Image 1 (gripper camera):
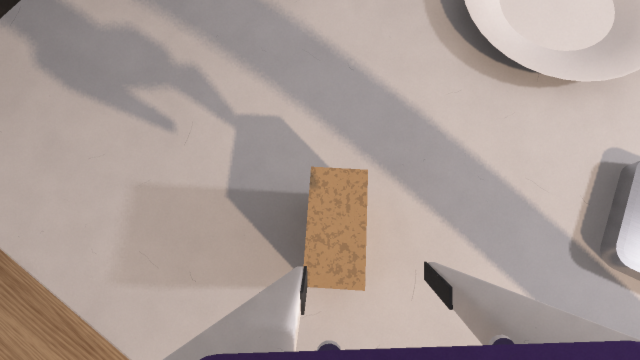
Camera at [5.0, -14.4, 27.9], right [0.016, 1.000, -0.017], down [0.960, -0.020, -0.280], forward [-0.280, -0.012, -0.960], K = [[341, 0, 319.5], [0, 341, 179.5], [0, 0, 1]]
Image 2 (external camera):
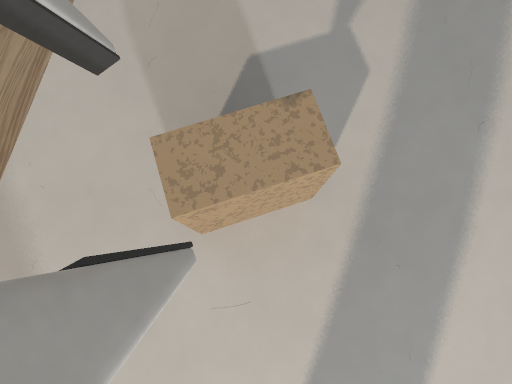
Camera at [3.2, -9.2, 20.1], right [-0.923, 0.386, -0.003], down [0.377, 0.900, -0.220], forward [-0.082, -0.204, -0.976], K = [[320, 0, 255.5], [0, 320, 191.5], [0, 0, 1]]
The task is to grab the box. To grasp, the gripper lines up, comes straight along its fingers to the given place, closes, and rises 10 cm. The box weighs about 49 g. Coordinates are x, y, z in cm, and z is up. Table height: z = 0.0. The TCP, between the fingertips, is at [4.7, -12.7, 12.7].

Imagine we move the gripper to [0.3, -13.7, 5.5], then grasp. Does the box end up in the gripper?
Yes
